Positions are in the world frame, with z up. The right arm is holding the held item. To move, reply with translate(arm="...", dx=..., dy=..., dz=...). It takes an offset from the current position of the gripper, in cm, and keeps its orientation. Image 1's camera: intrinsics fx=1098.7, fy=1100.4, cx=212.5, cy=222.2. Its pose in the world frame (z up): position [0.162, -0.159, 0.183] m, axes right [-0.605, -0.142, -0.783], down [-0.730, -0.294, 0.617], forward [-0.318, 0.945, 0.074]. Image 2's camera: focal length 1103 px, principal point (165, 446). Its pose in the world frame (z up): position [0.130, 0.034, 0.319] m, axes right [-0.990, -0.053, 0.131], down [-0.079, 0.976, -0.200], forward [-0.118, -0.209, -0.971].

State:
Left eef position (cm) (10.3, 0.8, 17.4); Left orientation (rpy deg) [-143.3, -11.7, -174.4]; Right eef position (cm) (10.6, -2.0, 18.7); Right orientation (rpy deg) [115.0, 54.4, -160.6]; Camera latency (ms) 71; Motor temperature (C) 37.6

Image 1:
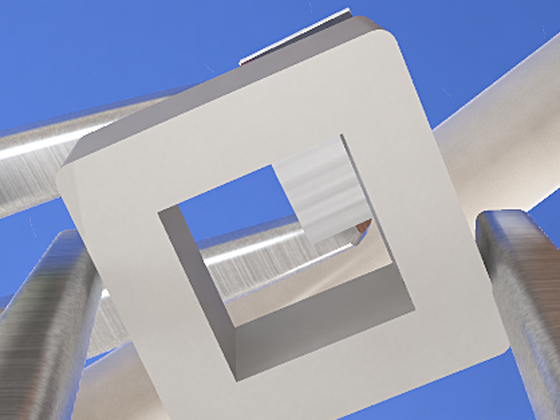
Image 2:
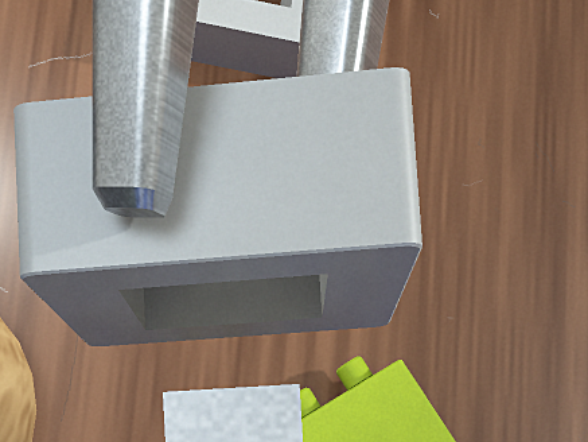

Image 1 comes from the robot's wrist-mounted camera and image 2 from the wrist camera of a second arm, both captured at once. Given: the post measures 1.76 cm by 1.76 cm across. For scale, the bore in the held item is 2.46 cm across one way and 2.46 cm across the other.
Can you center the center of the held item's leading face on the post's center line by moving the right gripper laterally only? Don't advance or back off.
translate(arm="right", dx=-0.2, dy=-0.2, dz=-1.0)
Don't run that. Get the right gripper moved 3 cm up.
translate(arm="right", dx=0.0, dy=0.0, dz=3.0)
